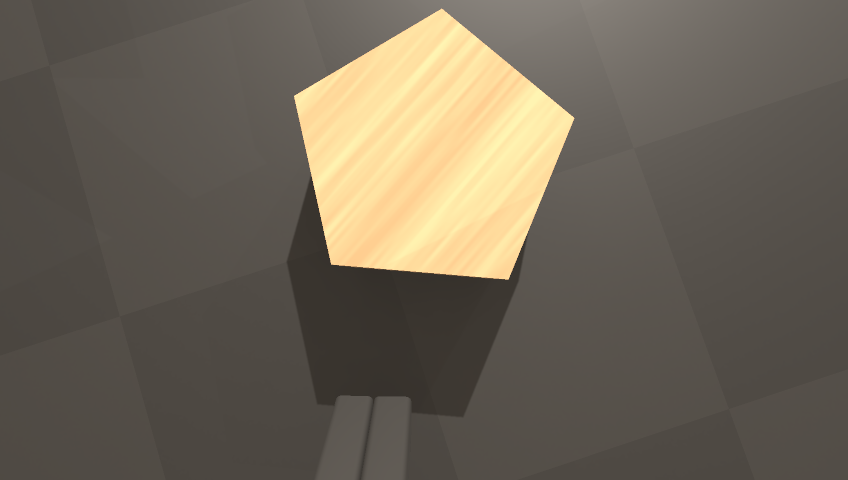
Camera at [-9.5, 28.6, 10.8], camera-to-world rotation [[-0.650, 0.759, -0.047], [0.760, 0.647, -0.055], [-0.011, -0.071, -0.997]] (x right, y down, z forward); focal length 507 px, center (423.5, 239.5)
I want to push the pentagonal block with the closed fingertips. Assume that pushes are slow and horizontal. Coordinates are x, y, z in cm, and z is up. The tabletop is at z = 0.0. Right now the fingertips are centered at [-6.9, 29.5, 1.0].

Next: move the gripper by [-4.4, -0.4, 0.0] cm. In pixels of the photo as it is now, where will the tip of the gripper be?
[511, 224]

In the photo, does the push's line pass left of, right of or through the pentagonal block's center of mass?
Right of it

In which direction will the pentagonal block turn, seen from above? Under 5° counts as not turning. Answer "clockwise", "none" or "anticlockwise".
anticlockwise

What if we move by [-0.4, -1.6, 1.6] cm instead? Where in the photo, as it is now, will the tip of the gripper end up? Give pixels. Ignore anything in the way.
[305, 357]
